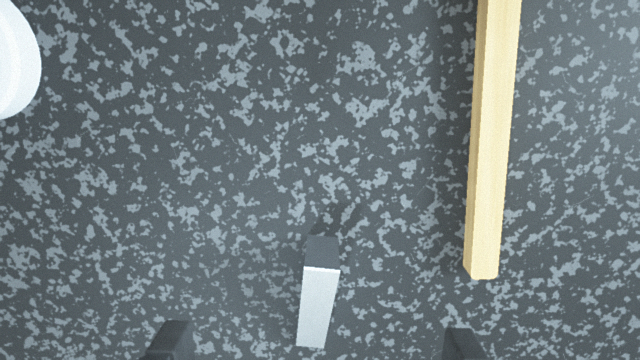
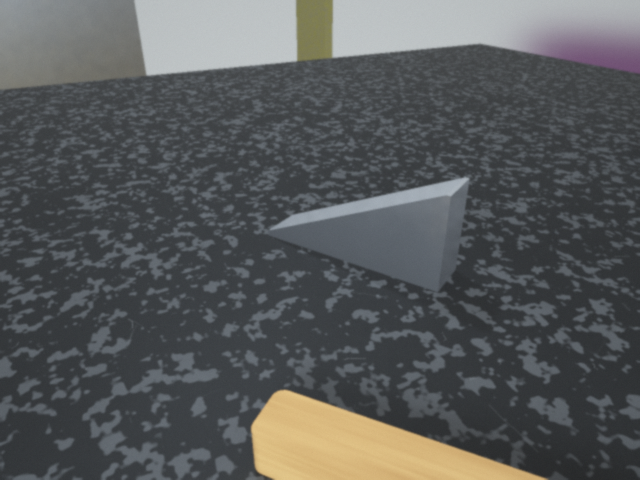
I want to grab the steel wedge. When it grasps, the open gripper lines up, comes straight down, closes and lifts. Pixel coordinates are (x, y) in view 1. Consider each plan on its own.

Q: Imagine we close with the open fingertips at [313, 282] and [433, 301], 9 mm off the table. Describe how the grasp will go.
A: A finger hits the steel wedge on the way in.

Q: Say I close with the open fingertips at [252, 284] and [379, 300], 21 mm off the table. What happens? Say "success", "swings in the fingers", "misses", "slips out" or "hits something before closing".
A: success

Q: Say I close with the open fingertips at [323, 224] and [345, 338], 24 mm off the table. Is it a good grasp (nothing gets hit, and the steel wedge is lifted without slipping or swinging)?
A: No
